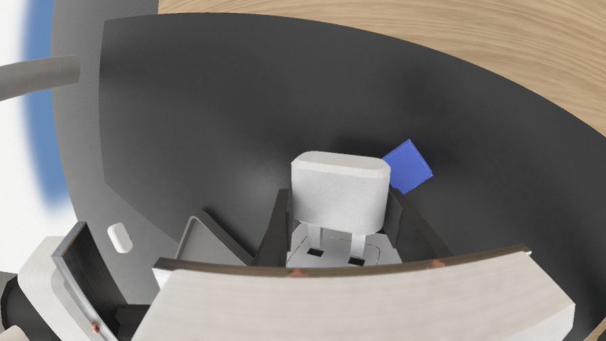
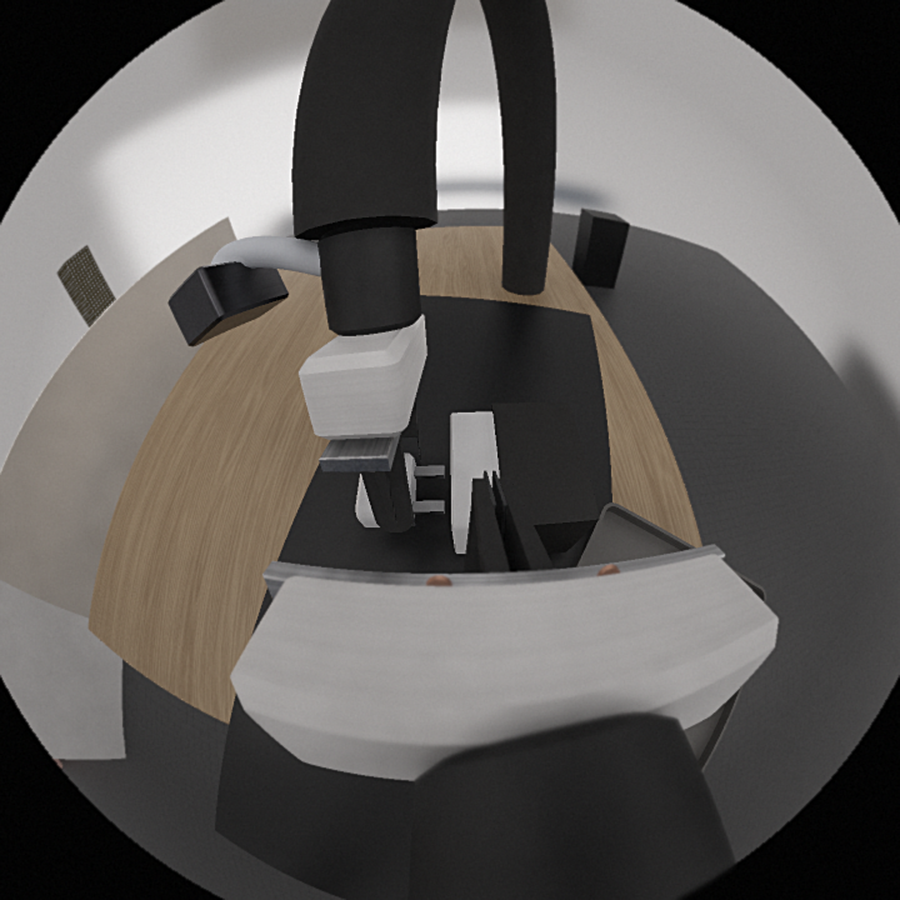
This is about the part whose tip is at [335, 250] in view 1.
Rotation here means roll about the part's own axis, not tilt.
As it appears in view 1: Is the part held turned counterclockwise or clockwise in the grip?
clockwise
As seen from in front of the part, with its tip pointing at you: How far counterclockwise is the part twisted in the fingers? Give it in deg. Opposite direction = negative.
+23
